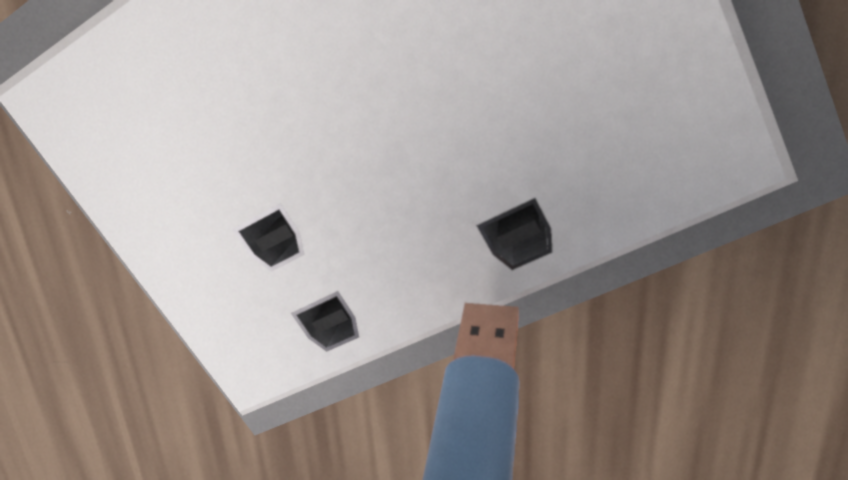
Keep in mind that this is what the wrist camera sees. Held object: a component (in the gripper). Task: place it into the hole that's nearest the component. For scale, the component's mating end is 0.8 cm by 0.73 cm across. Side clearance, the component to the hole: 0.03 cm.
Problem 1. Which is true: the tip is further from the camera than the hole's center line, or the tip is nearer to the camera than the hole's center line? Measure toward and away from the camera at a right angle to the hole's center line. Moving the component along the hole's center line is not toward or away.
further
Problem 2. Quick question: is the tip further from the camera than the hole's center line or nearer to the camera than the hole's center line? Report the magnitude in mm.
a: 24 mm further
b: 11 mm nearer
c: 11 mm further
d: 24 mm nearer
c
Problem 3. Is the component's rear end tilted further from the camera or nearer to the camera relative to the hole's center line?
further
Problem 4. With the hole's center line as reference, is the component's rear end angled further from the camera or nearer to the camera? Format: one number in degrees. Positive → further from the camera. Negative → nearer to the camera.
16
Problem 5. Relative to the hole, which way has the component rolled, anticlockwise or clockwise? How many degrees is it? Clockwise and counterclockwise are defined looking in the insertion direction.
clockwise, 28°
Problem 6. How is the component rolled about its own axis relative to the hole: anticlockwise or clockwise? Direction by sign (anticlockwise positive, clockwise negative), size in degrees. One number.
-28
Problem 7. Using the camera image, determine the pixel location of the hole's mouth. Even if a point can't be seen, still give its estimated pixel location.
(518, 236)
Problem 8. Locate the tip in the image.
(491, 320)
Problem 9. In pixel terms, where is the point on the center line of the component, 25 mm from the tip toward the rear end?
(469, 471)
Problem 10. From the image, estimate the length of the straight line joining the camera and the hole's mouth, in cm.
9.2 cm
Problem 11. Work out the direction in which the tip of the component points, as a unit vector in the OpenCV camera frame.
[0.19, -0.62, 0.76]
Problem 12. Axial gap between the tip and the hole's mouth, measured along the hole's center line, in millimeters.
6 mm
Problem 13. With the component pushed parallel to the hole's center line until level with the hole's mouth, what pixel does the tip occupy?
(492, 302)
